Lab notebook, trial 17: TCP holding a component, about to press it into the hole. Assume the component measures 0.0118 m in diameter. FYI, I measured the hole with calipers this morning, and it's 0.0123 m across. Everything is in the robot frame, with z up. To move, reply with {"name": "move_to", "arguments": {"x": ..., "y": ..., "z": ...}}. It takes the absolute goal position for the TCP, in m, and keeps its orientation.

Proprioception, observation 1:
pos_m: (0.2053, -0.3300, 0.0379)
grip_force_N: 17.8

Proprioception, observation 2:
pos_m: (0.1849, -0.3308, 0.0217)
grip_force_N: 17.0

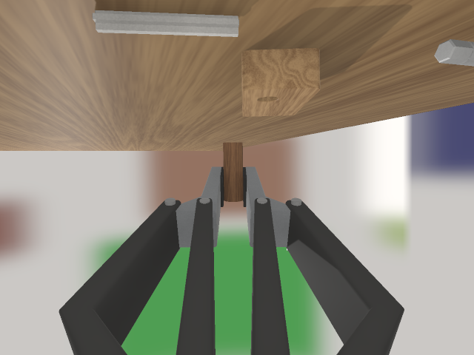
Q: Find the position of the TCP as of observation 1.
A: (0.2053, -0.3300, 0.0379)

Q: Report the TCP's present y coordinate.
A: -0.3308

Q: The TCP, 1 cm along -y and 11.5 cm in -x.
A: {"name": "move_to", "arguments": {"x": 0.0699, "y": -0.3408, "z": 0.0217}}
